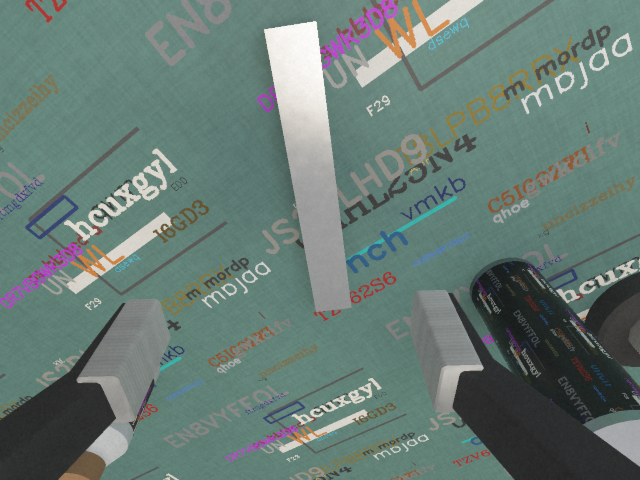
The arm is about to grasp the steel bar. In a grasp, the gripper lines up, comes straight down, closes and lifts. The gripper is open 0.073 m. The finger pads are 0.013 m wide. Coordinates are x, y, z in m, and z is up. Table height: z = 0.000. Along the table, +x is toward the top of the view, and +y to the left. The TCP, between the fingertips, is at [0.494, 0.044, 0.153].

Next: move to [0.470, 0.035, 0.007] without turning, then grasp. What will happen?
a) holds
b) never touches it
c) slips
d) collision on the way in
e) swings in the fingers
a
